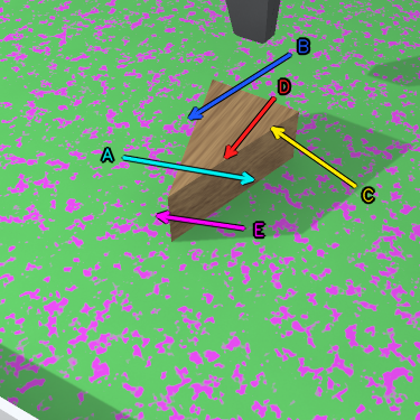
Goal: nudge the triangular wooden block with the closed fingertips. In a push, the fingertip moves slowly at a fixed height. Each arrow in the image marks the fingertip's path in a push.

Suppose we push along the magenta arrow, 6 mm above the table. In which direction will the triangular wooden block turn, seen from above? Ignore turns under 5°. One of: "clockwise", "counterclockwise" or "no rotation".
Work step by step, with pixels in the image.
The push goes from [243, 228] to [158, 215].
In the image, it goes mostly left.
The center of mass is at [228, 149]. Projected to the push's height, it's at [227, 162].
The push's line passes below the center of mass.
Pushing left, below the center of mass, turns it clockwise.
Answer: clockwise
